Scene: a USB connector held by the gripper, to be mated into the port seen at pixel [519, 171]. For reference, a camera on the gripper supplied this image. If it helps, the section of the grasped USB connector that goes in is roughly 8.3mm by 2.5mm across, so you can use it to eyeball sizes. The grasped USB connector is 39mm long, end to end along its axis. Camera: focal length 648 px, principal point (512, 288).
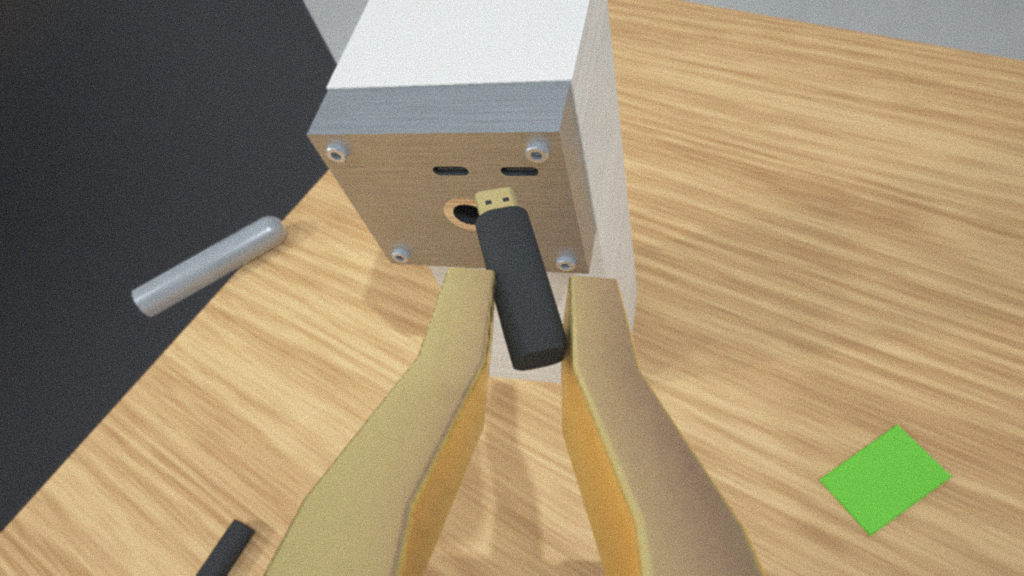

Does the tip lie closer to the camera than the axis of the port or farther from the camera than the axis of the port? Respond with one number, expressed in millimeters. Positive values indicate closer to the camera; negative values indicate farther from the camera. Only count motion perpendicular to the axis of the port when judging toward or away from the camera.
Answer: +4.7
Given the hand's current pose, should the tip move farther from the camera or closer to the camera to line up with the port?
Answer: Farther
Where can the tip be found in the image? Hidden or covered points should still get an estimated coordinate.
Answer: (493, 192)
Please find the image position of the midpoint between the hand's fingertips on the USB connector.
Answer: (529, 308)
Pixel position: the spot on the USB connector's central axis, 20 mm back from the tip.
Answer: (516, 272)
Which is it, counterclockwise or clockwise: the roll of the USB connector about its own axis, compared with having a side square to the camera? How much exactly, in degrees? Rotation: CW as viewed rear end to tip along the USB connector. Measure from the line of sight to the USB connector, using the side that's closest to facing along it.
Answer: 10.5° clockwise
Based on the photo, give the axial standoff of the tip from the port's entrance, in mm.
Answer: 11.1
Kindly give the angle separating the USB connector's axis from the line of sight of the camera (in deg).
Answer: 53.1
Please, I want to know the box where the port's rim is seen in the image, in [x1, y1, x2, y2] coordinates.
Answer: [500, 166, 538, 176]
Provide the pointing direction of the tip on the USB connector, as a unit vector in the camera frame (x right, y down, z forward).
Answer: [-0.24, -0.85, 0.48]
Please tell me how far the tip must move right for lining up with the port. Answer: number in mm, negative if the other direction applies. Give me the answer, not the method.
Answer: +4.3
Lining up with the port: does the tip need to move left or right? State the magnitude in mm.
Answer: 4.3 mm right
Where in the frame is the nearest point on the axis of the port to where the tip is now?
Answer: (509, 210)
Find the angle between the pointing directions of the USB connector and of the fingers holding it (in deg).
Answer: 27.3
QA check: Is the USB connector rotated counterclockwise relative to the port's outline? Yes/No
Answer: No
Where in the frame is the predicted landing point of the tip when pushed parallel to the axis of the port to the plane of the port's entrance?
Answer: (504, 152)
